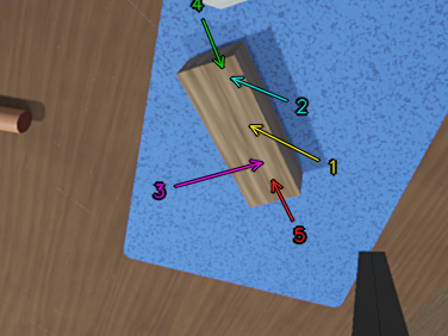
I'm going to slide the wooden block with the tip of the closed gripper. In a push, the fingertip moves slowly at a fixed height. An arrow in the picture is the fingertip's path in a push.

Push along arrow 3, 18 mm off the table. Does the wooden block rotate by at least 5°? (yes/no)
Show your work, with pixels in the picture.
The push goes from [175, 186] to [261, 162].
In the picture, it goes mostly right.
The center of mass is at [246, 129]. Projected to the push's height, it's at [245, 133].
The push's line passes below the center of mass.
Pushing right, below the center of mass, turns it counterclockwise.
Answer: yes
